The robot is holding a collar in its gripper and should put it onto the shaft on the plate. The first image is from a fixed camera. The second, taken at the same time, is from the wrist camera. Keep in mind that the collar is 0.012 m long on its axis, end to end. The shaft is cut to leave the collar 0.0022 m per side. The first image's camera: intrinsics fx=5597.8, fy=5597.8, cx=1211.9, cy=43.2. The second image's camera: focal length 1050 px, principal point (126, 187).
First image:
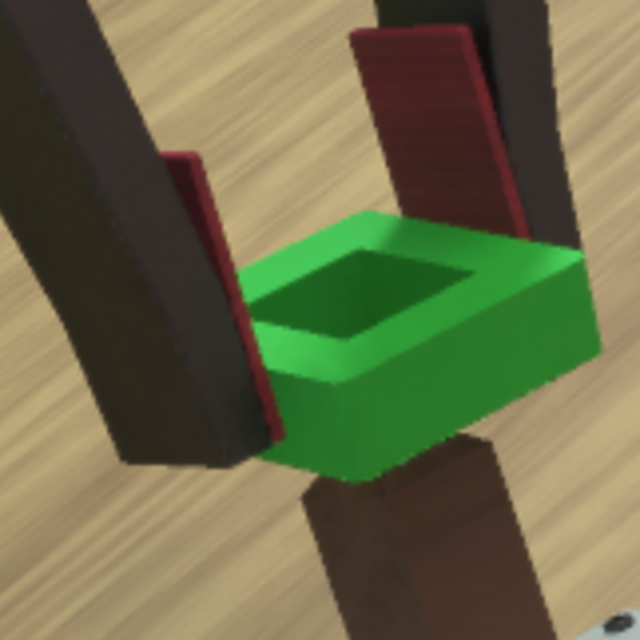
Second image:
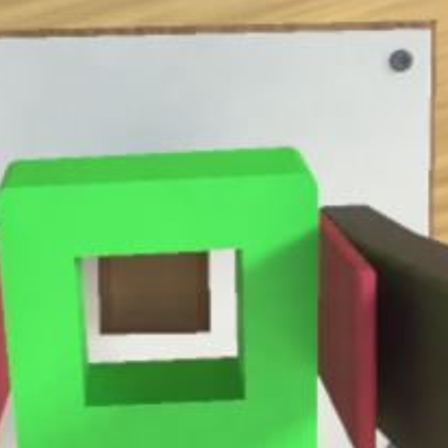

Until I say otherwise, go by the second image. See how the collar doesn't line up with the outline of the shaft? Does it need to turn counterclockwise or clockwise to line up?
clockwise
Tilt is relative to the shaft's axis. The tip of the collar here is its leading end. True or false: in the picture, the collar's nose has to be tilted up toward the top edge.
False
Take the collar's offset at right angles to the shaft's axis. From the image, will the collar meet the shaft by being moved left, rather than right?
Yes
